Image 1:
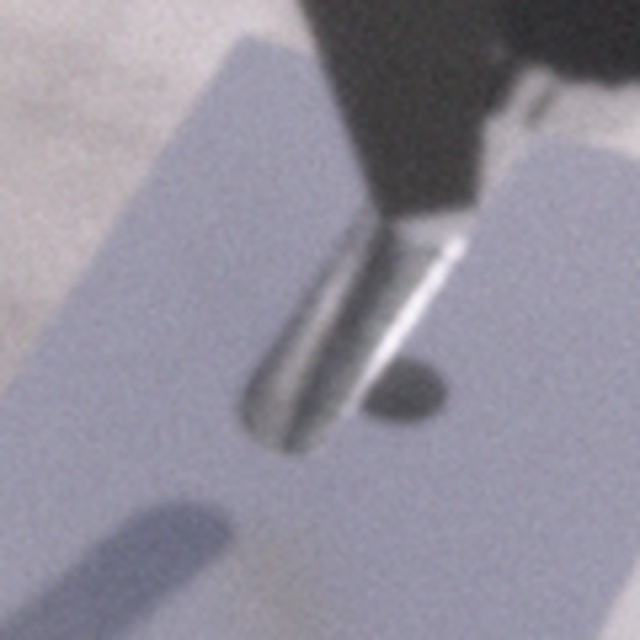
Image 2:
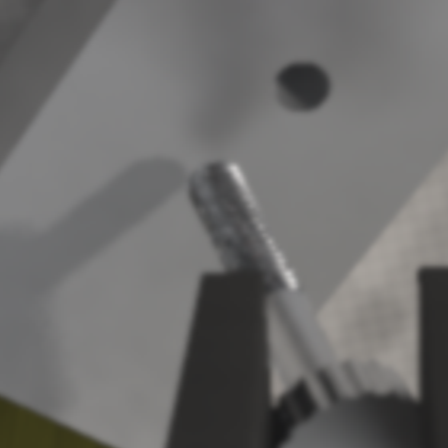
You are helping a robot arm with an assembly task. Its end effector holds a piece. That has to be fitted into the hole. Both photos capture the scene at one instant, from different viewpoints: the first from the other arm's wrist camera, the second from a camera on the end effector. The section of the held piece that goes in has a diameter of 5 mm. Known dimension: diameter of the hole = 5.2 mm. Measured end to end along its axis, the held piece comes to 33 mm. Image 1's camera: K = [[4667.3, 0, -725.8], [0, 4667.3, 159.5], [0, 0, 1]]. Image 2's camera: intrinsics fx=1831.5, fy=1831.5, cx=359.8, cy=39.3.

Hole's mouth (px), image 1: [397, 389]
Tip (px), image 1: [277, 424]
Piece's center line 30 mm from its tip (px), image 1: [535, 39]
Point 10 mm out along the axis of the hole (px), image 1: [417, 252]
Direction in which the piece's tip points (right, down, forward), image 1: [-0.24, 0.64, 0.73]
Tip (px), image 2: [212, 181]
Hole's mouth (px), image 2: [301, 87]
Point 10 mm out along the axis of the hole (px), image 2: [308, 145]
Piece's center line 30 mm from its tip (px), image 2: [335, 420]
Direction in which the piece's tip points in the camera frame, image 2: [-0.37, -0.54, 0.75]
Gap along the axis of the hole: 4.9 mm
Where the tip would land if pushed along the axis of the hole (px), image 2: [211, 152]
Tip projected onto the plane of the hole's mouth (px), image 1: [269, 489]
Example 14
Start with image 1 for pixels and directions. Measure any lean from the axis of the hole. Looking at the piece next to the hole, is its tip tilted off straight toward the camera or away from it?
Its tip is tilted off away from the camera.
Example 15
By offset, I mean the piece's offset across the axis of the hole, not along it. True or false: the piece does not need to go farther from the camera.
False
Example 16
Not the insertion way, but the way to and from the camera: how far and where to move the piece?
8.6 mm farther from the camera
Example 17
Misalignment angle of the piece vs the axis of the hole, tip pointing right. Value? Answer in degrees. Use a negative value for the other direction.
-18
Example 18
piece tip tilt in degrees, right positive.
-18
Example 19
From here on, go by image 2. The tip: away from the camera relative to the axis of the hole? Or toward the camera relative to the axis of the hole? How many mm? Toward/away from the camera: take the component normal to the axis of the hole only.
Away, 6.0 mm
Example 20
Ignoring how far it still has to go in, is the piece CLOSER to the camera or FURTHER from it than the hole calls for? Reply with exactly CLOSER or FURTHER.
FURTHER
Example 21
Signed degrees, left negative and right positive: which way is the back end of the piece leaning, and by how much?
+17°
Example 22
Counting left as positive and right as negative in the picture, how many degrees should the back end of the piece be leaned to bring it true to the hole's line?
17°
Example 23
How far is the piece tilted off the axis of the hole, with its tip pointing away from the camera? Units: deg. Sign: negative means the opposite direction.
-8
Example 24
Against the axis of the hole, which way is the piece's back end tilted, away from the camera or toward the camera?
Away
